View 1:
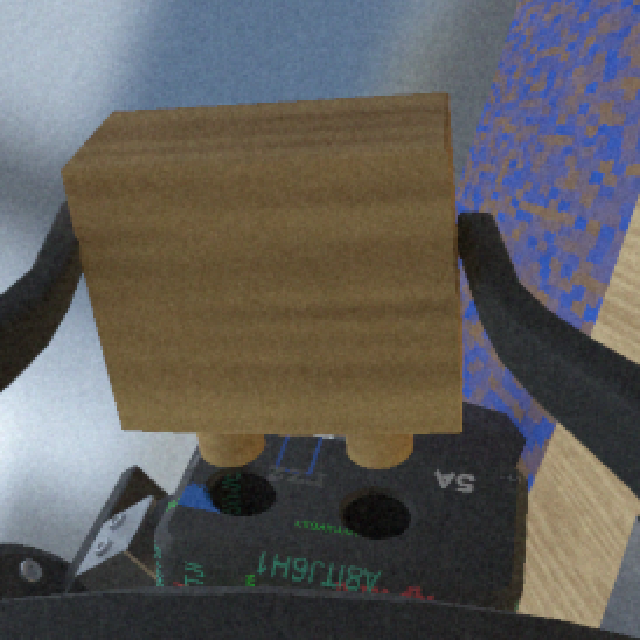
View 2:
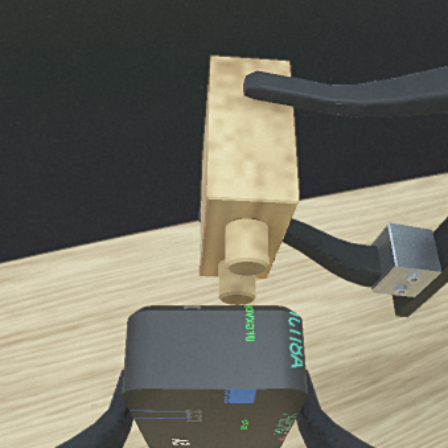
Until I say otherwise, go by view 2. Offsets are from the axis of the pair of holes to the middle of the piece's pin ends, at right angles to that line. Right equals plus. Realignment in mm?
-4.6 mm
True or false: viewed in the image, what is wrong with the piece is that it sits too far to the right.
True
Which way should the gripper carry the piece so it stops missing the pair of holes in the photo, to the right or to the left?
It should carry it to the left.
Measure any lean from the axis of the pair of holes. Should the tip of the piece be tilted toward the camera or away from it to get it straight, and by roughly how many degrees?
Toward the camera, 8°
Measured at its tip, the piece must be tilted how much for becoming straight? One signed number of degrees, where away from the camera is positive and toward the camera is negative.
-8°
